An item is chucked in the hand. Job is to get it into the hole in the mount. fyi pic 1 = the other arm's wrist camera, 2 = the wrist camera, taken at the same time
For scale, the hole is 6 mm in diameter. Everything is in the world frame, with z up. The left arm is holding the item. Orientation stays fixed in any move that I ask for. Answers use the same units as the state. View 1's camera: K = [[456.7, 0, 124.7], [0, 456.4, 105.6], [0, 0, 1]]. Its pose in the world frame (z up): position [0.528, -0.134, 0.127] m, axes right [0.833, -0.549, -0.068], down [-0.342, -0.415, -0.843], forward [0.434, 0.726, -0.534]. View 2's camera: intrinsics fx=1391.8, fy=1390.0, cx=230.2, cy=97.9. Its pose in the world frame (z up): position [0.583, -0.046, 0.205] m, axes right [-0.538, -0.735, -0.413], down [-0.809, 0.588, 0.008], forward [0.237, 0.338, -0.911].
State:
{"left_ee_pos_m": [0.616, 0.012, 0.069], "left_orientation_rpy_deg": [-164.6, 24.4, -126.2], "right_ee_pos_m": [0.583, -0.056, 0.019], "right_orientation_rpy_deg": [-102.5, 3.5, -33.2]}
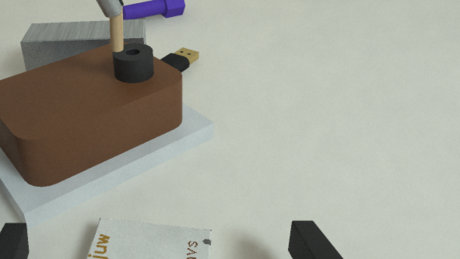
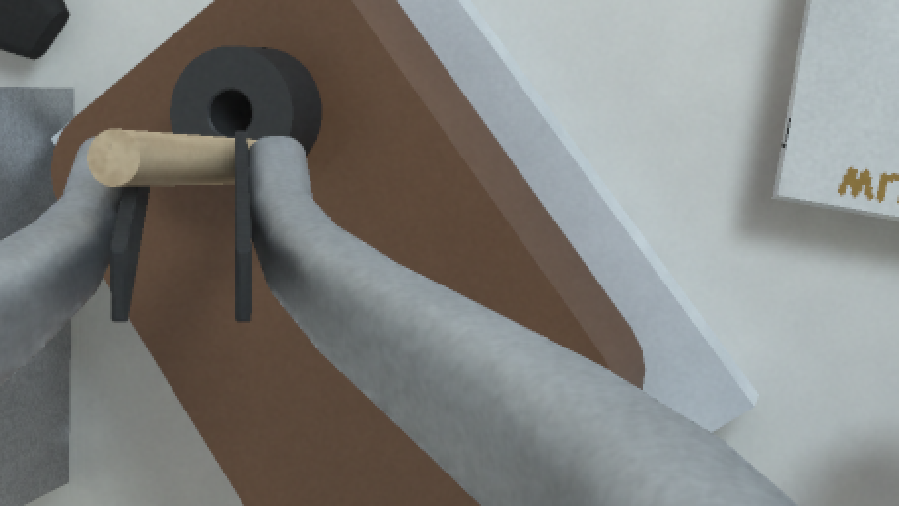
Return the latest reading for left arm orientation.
[-164.6, 24.4, -126.2]
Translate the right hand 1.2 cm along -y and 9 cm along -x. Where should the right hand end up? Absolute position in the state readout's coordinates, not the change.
[0.493, -0.068, 0.019]
